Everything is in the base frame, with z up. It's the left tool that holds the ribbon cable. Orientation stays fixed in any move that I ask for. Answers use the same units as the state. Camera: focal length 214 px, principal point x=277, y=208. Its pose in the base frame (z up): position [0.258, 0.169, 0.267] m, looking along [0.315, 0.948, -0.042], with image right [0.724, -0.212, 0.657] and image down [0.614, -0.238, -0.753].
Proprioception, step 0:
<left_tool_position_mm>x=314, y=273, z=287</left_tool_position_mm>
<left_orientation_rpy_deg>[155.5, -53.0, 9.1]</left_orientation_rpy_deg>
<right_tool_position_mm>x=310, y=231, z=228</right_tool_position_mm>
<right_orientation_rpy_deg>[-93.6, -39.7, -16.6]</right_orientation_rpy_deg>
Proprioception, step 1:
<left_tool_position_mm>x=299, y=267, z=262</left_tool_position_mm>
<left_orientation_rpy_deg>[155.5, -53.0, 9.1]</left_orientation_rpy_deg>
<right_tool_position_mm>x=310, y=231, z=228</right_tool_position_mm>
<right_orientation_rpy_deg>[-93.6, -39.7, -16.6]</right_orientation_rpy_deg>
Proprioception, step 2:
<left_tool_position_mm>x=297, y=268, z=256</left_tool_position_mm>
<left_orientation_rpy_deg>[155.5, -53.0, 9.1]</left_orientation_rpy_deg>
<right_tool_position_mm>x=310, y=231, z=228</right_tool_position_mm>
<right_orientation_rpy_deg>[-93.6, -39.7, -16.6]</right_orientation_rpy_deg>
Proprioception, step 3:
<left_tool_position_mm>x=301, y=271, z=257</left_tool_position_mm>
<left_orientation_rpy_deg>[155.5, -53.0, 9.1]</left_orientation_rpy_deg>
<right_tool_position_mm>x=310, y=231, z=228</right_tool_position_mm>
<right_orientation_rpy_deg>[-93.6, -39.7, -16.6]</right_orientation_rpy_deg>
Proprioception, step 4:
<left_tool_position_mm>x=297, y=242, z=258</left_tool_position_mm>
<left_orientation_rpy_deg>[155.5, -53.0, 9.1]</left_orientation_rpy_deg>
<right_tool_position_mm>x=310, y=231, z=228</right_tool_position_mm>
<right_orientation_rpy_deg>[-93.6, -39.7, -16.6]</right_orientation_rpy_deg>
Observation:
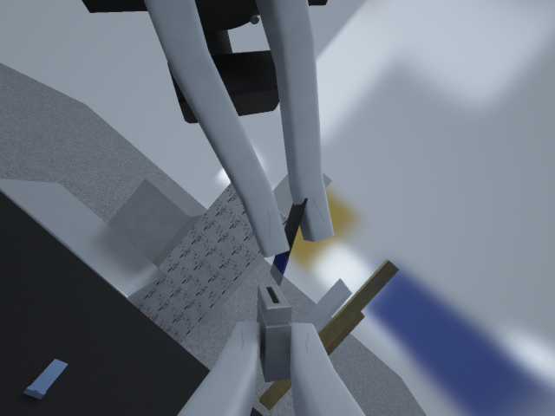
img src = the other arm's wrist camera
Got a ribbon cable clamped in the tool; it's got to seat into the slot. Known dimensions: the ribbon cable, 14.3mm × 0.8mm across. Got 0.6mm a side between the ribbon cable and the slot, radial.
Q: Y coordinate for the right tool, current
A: 231
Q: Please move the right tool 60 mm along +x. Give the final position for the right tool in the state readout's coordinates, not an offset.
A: x=370, y=231, z=228
